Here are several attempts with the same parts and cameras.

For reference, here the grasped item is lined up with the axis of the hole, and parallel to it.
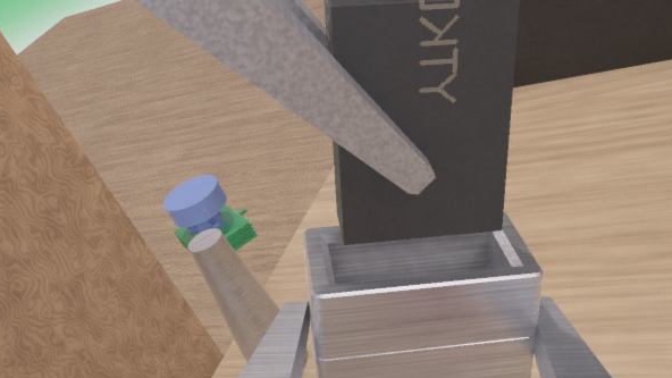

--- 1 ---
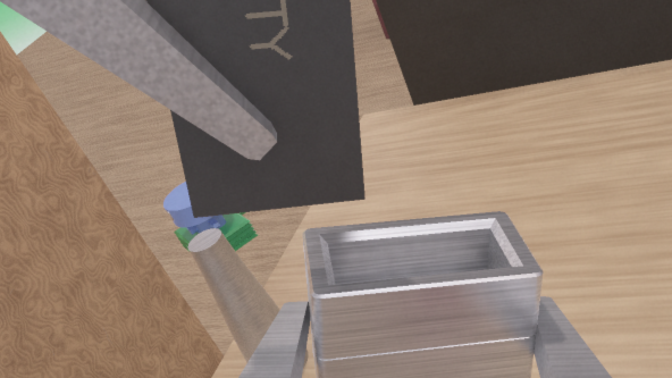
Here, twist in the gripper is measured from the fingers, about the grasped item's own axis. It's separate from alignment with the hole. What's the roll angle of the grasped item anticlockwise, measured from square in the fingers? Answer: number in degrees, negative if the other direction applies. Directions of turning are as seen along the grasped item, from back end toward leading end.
0

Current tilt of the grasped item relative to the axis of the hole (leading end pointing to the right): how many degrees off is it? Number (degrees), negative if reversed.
2

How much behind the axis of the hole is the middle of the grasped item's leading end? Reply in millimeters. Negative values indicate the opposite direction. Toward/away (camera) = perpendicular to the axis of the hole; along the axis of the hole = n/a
-2.2
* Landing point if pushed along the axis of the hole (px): [286, 262]

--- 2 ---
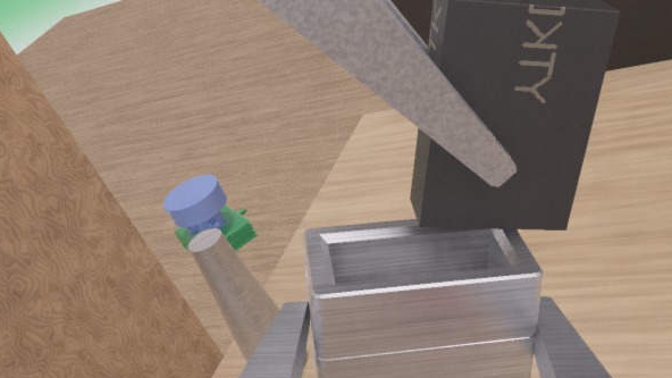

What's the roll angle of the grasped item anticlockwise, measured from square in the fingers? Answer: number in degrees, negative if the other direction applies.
0

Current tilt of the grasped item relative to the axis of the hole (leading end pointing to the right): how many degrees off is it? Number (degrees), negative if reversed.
-6

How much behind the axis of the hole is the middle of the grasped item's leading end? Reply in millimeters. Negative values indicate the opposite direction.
7.2
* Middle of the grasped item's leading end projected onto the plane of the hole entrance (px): [485, 228]

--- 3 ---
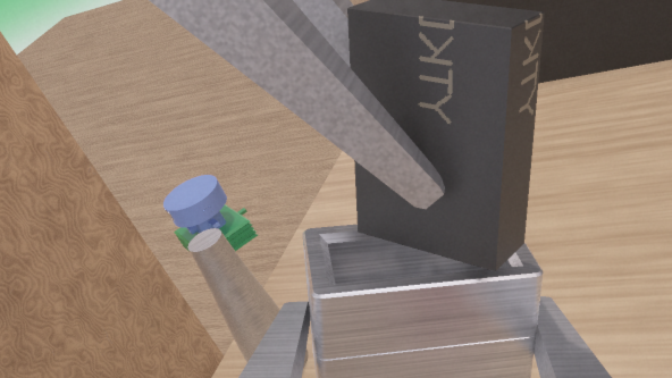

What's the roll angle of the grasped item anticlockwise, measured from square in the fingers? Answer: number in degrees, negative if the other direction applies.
-26

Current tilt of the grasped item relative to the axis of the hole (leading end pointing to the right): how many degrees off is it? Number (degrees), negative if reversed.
0

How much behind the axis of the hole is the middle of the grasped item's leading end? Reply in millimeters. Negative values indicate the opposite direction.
-0.8
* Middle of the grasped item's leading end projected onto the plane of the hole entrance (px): [439, 252]

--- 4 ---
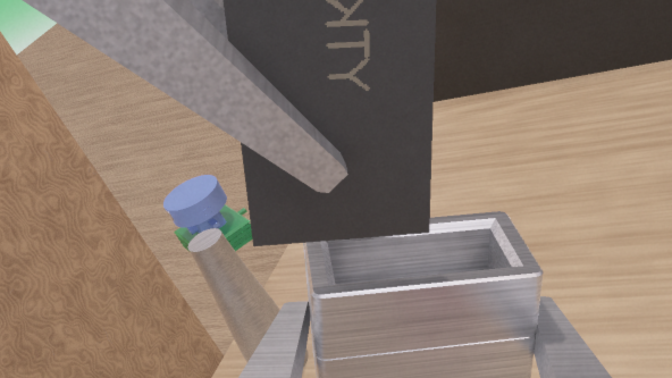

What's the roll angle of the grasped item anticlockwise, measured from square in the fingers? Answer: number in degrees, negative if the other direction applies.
1

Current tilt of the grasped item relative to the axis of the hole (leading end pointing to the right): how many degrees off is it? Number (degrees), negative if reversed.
-1

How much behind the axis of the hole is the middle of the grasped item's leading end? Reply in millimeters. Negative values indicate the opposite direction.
-8.3
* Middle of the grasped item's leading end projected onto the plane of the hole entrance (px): [342, 281]

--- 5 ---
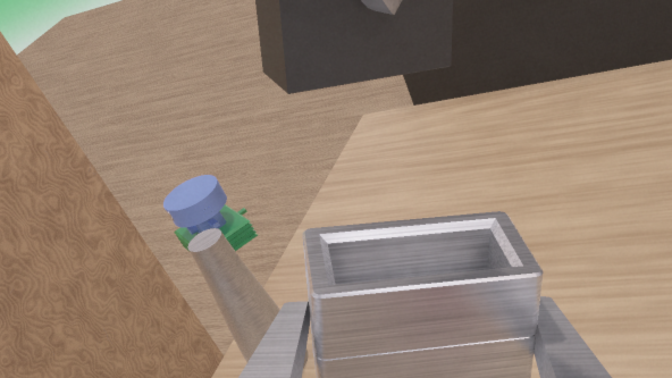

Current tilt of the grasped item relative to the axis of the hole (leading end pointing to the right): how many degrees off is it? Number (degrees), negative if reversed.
0

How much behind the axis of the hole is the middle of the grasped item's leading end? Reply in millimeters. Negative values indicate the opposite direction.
0.9
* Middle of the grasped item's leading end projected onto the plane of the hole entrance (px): [364, 247]
